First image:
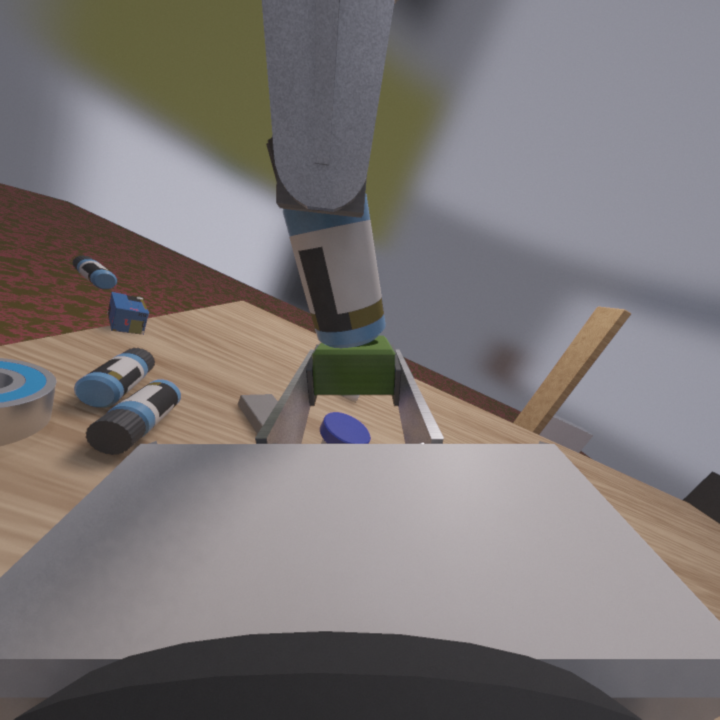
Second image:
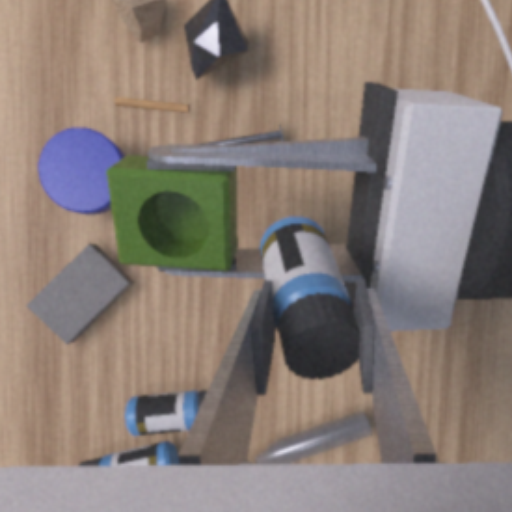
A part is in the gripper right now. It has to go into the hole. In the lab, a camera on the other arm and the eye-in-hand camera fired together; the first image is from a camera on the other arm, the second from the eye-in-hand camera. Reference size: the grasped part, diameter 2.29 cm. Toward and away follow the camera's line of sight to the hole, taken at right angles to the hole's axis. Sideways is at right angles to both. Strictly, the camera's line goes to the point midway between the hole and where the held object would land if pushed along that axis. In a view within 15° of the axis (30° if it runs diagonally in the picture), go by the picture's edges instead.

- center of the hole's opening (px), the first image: (353, 341)
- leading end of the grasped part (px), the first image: (352, 335)
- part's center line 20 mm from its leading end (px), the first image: (339, 274)
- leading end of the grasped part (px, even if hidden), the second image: (292, 242)
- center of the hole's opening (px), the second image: (173, 225)
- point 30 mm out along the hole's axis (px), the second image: (148, 260)
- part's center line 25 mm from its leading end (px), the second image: (305, 287)
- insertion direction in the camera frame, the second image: [0.01, -0.51, 0.86]
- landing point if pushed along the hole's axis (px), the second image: (293, 232)
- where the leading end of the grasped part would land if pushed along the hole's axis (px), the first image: (352, 364)
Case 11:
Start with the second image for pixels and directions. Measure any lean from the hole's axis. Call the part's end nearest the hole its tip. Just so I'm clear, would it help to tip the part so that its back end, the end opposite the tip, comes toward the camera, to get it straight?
Yes
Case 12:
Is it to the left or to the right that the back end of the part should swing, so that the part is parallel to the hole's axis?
left
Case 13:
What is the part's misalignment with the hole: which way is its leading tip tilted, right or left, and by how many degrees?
Left, 15 degrees
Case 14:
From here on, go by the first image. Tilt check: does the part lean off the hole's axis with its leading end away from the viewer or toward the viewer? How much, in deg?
12° away
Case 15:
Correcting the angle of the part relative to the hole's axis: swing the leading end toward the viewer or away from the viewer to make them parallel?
toward
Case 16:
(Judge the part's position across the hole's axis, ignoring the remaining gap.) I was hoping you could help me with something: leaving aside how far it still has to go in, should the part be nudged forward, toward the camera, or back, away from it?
back
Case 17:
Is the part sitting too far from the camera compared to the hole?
No
